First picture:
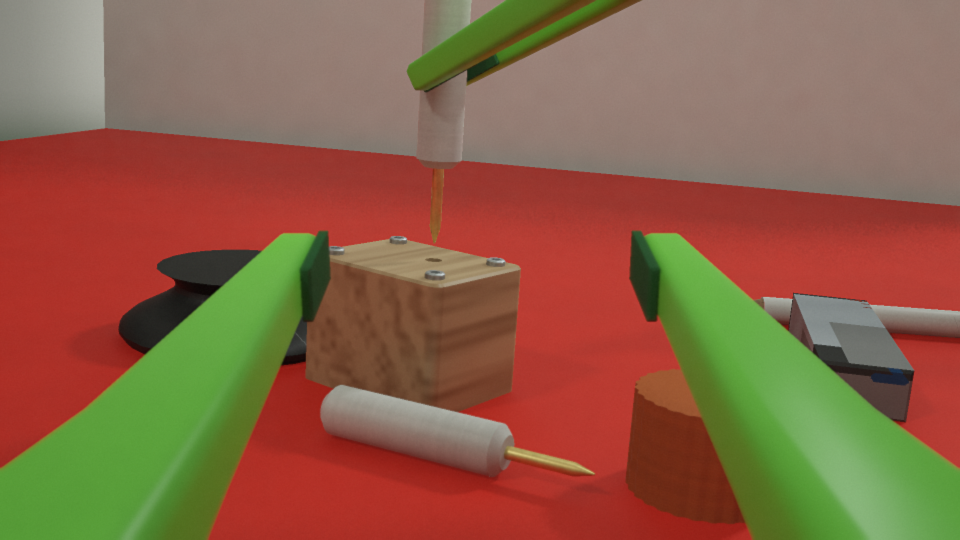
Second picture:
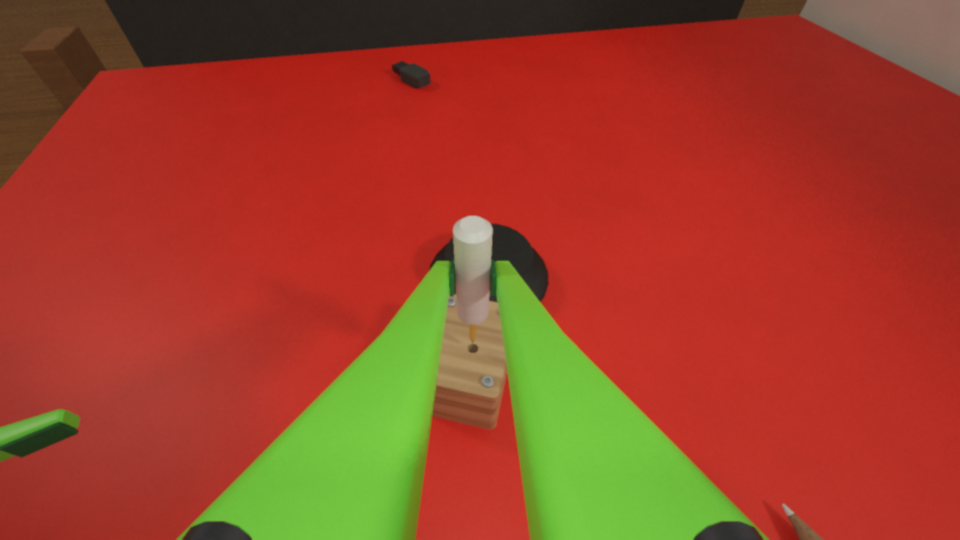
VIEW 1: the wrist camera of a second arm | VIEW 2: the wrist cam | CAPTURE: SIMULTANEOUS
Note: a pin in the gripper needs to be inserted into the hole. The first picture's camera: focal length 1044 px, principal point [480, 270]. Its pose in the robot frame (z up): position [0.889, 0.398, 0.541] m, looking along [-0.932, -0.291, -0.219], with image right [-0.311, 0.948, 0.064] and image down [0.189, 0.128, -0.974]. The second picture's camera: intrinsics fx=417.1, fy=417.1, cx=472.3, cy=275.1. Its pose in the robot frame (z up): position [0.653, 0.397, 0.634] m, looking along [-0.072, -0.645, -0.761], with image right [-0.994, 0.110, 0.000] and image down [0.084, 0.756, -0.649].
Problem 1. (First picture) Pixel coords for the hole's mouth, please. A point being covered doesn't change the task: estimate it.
[433, 260]
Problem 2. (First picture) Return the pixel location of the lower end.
[434, 243]
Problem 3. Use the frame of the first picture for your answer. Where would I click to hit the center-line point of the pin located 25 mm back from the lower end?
[439, 145]
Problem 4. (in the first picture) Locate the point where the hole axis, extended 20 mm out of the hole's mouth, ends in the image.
[437, 182]
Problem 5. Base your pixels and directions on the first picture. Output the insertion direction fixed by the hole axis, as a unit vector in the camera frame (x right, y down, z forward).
[-0.06, 0.97, 0.22]
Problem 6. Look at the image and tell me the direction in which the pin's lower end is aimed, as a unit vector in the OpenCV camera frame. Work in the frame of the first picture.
[-0.06, 0.97, 0.22]
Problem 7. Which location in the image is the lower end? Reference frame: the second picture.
[472, 342]
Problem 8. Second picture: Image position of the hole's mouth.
[473, 348]
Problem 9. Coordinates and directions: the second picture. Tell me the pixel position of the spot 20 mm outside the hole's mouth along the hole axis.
[473, 320]
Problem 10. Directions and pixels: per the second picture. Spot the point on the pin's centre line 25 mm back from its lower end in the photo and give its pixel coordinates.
[472, 305]
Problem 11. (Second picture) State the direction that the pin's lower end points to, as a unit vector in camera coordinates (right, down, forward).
[0.00, 0.65, 0.76]
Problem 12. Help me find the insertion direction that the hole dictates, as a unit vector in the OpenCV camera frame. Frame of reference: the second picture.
[0.00, 0.65, 0.76]
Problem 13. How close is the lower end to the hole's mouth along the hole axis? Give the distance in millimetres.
4.4 mm
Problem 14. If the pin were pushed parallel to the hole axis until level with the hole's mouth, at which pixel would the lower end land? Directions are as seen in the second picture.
[472, 348]
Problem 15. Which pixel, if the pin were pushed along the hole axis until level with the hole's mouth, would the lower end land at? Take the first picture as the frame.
[433, 260]
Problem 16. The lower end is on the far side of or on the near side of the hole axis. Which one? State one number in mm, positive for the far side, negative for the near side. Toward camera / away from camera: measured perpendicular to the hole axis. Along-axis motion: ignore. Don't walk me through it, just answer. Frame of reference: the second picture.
0.0
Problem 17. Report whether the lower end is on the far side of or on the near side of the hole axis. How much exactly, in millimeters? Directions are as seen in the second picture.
0.0 mm
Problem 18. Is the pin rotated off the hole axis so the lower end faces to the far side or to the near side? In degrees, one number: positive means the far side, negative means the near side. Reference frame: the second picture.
0.0
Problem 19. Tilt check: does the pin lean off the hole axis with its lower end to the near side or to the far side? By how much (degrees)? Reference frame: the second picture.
0.0 deg
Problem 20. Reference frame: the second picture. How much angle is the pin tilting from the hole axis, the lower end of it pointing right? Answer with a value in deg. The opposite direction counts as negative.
0.0
